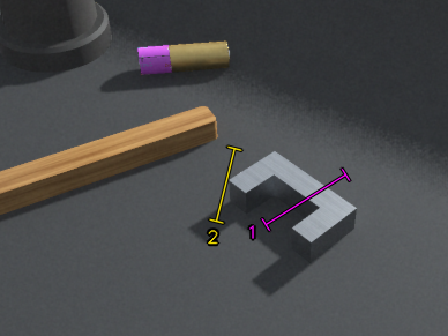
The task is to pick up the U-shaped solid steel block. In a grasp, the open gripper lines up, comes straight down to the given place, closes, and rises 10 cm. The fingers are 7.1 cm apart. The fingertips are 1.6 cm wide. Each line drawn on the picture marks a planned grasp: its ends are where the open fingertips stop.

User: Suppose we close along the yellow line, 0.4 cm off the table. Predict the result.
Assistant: A finger catches its edge, and pushes it aside.
